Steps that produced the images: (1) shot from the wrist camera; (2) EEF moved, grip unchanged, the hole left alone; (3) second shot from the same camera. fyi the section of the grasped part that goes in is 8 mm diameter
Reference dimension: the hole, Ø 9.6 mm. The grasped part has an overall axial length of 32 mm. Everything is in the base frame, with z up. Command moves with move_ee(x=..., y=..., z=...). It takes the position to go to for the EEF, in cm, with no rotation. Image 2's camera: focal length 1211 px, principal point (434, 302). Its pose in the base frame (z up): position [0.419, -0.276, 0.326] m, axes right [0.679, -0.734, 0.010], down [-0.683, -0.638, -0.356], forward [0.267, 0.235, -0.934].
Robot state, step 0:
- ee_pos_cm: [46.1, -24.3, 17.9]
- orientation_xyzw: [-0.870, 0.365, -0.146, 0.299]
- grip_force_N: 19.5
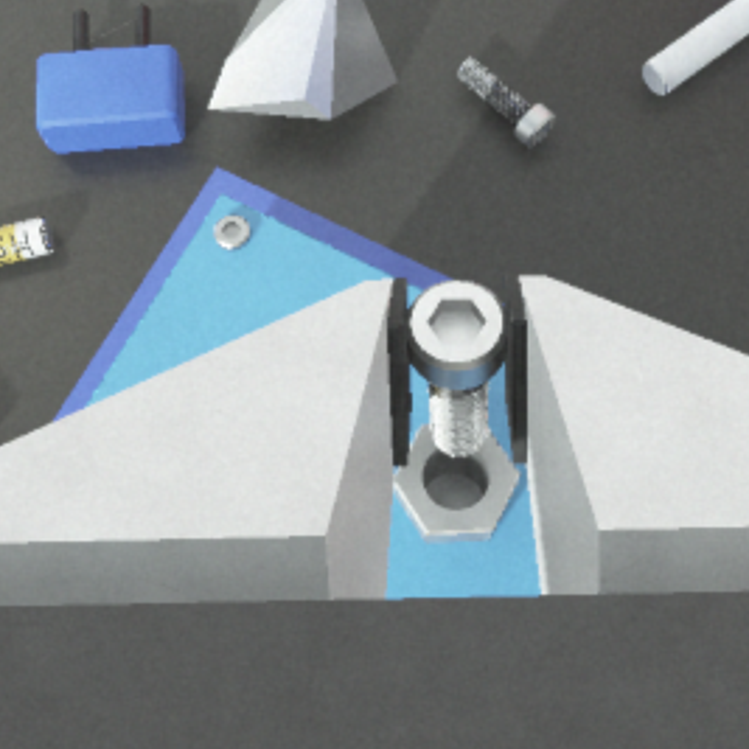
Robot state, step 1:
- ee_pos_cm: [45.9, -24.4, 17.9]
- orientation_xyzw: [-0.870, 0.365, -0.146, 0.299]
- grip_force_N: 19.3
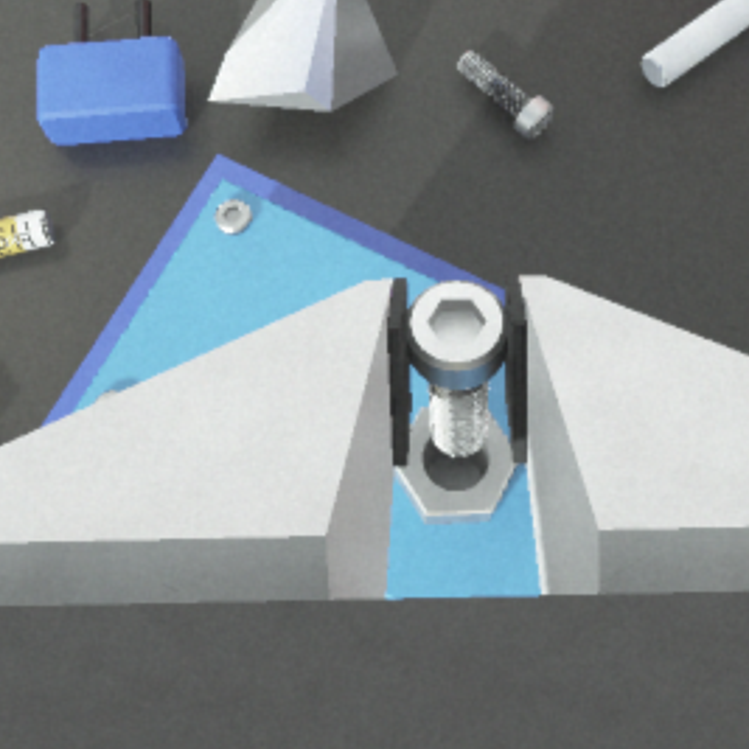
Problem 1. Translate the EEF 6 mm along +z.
move_ee(x=45.9, y=-24.4, z=18.5)

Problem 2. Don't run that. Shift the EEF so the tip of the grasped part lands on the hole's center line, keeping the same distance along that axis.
move_ee(x=45.6, y=-24.6, z=17.9)
